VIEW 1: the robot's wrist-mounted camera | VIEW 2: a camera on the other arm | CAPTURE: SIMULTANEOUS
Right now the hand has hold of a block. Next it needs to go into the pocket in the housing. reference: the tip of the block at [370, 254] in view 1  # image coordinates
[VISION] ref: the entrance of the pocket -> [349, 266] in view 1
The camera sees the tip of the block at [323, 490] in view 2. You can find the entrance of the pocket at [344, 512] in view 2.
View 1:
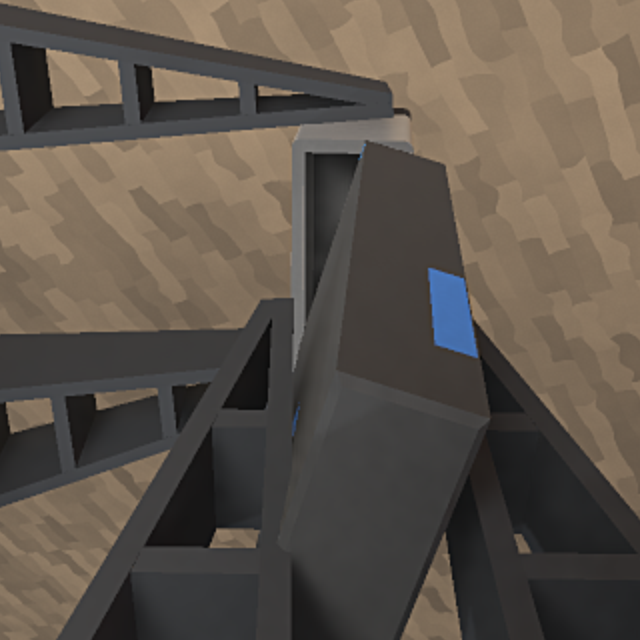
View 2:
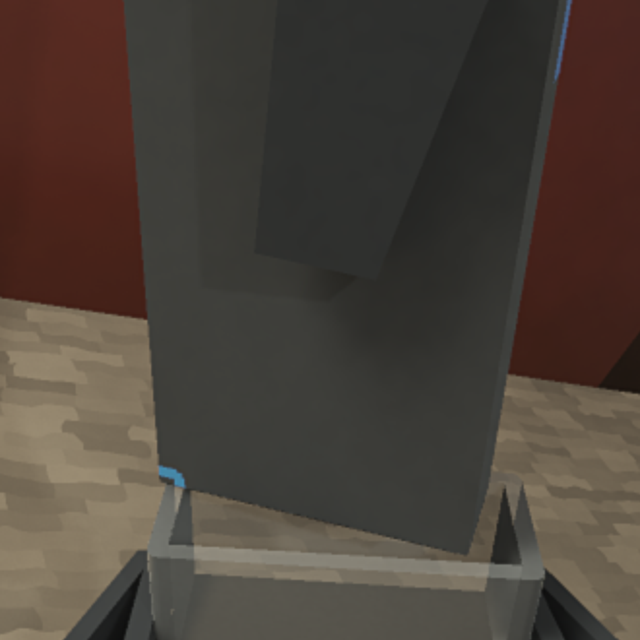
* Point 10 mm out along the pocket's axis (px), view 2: [348, 438]
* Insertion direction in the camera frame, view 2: [0.00, 0.84, 0.55]
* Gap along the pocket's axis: 1 mm
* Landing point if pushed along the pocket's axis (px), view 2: [323, 494]
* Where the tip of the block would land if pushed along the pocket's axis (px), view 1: [370, 252]

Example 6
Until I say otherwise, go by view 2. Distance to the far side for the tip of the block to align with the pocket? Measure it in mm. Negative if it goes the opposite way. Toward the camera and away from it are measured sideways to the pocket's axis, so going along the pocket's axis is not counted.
-3

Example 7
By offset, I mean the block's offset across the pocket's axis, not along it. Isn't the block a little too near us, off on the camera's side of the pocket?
No

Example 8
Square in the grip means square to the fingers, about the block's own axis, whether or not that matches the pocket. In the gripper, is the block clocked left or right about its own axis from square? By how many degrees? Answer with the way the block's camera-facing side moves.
Left, 16°

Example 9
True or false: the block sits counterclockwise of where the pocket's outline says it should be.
False.

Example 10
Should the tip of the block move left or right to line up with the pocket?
Right

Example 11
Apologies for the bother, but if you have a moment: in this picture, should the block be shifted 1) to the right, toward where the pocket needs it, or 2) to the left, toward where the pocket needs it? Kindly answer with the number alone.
1

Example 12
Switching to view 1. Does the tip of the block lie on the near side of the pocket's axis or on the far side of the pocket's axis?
Near side

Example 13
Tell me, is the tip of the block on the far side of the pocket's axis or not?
No
